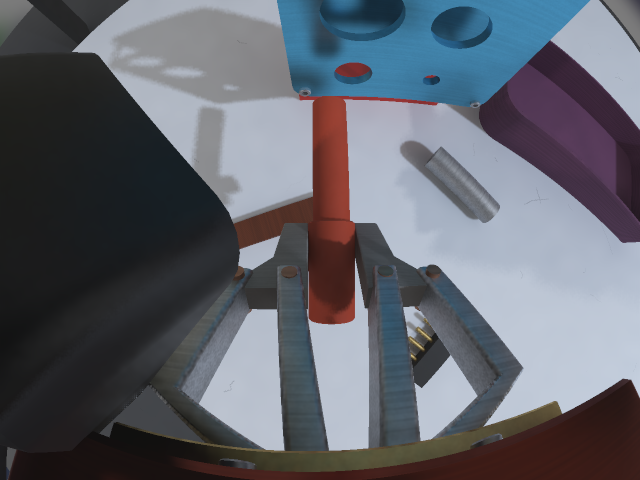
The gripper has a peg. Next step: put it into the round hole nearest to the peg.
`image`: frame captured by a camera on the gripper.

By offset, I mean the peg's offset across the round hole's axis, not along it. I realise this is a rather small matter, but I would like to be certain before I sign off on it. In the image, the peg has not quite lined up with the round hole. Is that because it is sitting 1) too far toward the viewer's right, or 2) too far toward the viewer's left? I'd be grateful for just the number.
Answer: 2
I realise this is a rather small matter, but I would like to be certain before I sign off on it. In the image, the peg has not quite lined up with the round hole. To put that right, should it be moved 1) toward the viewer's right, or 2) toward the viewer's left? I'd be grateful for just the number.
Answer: 1
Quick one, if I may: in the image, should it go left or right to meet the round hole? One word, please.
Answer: right
